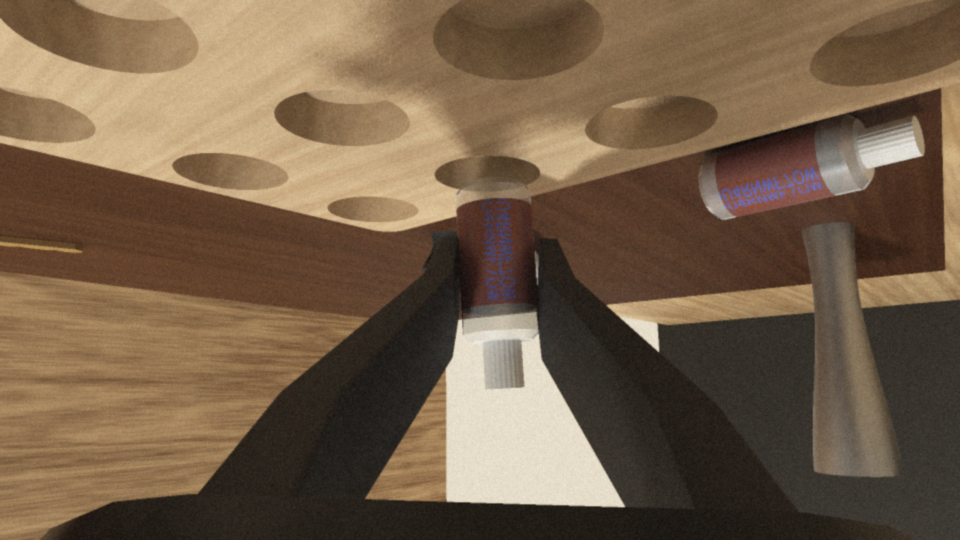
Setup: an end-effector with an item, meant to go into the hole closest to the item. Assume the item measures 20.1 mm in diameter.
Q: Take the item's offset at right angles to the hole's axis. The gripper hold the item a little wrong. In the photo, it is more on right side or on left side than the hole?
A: Right side
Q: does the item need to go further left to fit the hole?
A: yes
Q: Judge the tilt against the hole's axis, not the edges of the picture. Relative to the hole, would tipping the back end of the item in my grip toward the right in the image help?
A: No
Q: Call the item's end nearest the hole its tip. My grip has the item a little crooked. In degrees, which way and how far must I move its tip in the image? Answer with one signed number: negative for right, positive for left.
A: -2°
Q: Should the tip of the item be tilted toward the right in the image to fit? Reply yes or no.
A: yes
